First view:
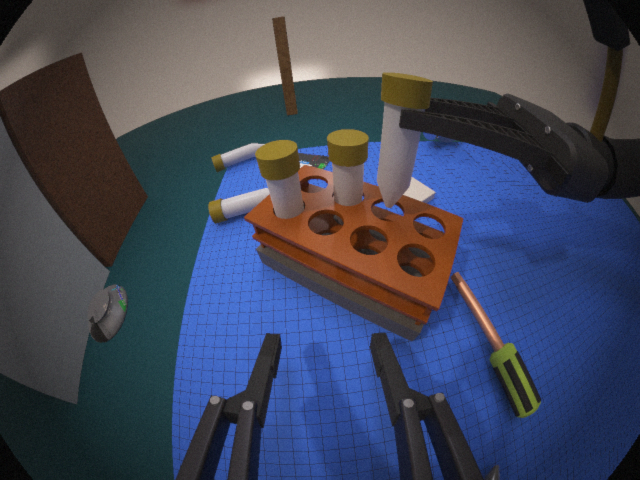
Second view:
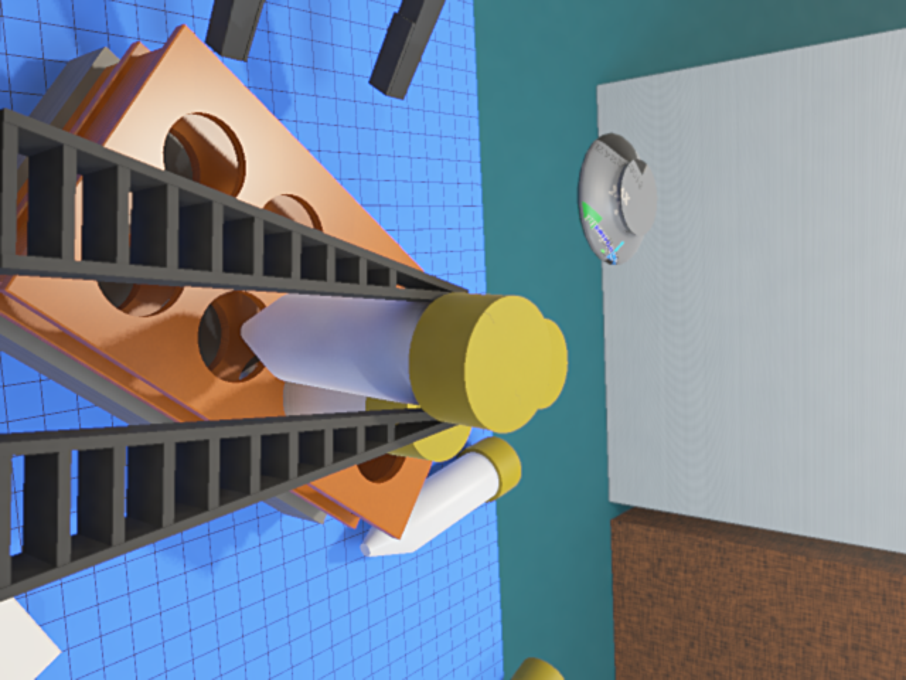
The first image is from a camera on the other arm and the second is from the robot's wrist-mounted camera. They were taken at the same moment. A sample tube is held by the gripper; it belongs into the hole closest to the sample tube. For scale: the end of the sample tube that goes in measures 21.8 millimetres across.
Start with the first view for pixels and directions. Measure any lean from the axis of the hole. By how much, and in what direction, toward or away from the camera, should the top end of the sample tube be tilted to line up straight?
3° toward the camera
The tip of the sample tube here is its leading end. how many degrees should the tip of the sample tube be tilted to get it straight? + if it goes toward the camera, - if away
-3°
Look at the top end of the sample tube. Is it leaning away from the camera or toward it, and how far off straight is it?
Away from the camera, 3 degrees
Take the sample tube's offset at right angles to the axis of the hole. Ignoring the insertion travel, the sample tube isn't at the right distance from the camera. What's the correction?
Move it farther from the camera.
